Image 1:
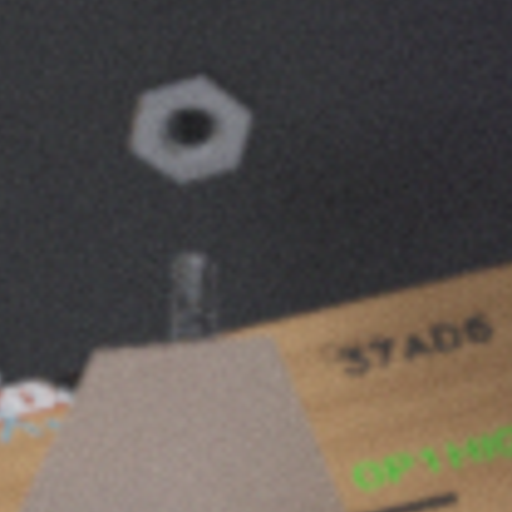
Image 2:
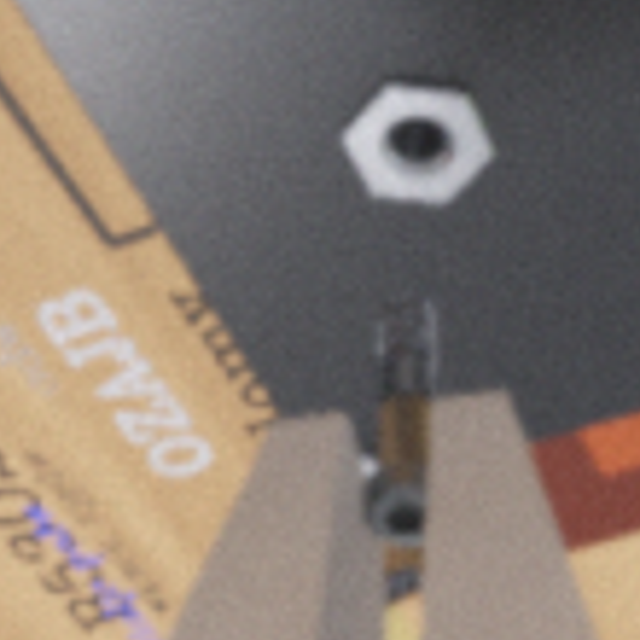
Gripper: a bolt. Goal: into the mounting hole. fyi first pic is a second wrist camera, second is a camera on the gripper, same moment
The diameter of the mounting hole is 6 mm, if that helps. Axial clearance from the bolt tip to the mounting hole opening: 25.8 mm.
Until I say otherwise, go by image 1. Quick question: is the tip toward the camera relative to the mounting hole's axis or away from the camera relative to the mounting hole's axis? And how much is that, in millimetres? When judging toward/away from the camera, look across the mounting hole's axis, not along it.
toward, 1.0 mm
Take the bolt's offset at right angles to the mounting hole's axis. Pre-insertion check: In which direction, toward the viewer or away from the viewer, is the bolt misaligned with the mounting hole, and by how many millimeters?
Toward the viewer, 1.0 mm
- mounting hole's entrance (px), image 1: (190, 133)
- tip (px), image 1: (193, 269)
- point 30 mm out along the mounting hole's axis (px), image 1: (190, 302)
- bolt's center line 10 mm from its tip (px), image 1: (193, 332)
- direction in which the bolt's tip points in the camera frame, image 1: [0.00, -0.74, 0.67]
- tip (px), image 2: (407, 312)
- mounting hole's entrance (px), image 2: (417, 147)
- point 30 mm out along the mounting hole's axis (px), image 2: (419, 344)
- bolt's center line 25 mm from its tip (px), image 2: (408, 507)
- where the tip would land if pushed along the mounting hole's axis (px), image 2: (407, 145)
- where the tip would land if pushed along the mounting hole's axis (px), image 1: (193, 126)
